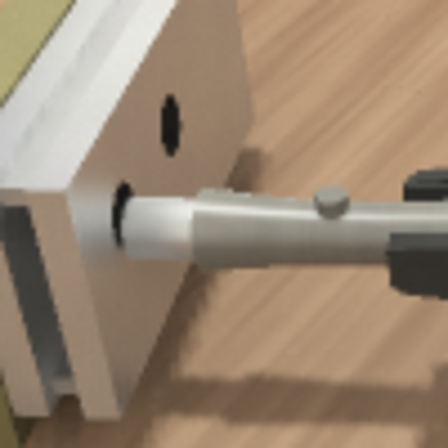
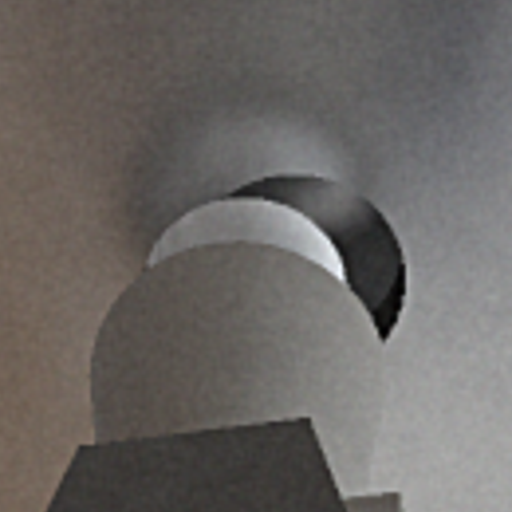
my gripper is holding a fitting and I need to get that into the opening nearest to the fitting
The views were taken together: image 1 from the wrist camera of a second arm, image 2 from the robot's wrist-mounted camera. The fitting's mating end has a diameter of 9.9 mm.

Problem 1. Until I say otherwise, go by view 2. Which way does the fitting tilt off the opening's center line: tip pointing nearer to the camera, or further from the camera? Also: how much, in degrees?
0.0°

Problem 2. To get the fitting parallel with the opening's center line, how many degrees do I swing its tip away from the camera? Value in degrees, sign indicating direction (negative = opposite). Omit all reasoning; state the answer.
0.0

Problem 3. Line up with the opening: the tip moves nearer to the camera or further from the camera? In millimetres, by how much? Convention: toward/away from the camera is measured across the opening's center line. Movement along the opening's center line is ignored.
nearer, 0.5 mm

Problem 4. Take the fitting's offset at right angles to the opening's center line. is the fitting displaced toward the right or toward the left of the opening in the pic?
toward the left

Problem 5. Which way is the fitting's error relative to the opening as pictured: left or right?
Left

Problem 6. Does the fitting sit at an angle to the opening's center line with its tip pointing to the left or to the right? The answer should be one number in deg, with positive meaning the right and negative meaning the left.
0.0
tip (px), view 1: (131, 228)
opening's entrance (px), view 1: (124, 215)
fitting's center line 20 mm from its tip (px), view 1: (254, 231)
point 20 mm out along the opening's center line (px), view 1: (247, 218)
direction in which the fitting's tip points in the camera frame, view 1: [-0.99, -0.03, 0.14]
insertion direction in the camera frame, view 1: [-0.99, -0.03, 0.14]
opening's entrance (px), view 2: (294, 281)
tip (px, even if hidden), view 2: (244, 293)
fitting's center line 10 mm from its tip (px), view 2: (239, 367)
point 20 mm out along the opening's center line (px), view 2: (289, 437)
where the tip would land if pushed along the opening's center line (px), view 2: (244, 287)
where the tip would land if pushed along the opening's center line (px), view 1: (127, 228)
